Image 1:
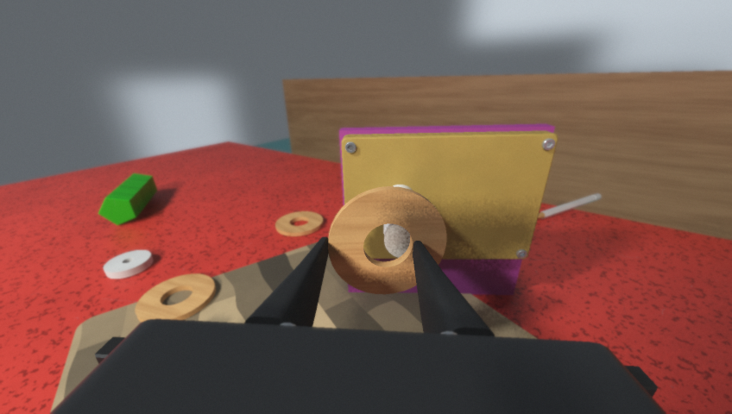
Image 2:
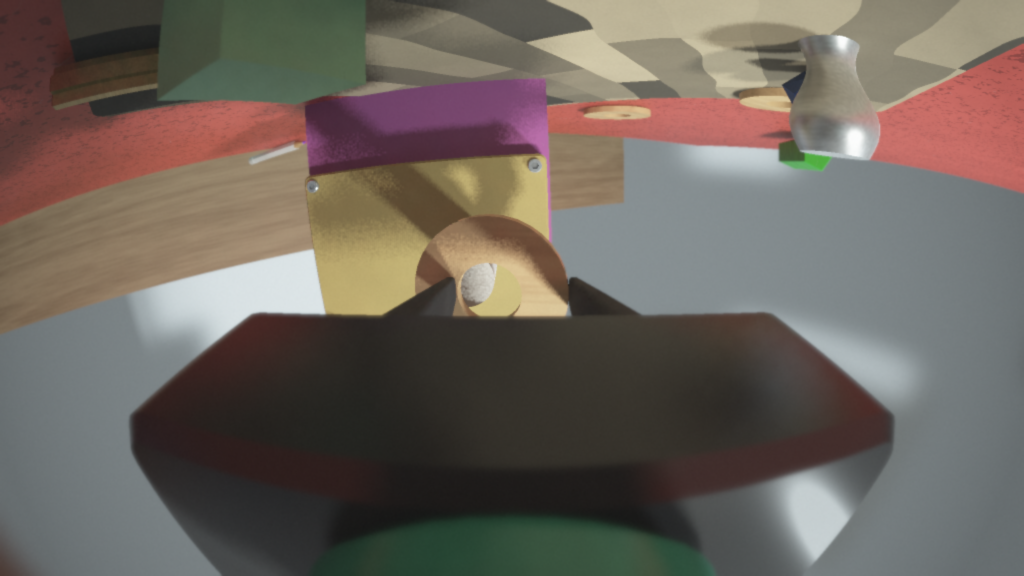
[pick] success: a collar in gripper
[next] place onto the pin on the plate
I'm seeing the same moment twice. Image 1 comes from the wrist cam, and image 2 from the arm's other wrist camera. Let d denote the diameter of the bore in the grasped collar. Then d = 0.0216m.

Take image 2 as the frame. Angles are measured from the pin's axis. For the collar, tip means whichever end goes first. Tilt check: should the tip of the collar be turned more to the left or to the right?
left
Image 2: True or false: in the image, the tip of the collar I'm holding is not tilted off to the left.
True
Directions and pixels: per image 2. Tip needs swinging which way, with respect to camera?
Away from the camera.
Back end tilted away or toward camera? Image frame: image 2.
away
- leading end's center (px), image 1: (386, 241)
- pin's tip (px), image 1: (406, 240)
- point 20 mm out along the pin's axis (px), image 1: (410, 265)
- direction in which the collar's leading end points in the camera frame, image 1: [-0.08, -0.39, 0.92]
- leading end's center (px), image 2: (491, 289)
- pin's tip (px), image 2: (465, 279)
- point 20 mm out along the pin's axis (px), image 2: (457, 299)
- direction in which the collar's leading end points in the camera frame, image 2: [0.13, -0.34, 0.93]
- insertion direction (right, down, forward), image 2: [0.00, -0.31, 0.95]
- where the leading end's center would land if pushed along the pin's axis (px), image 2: (492, 285)
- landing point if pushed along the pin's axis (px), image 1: (386, 235)
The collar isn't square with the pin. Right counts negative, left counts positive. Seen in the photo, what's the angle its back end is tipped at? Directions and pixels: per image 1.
-8°
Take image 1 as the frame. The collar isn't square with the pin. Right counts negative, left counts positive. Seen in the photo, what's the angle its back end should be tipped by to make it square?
8°
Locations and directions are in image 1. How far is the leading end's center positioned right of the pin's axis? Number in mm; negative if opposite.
-9.0
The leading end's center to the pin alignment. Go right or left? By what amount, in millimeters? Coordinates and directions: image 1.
9.0 mm right
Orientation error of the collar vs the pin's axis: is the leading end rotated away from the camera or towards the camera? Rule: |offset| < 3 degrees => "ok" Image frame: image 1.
ok
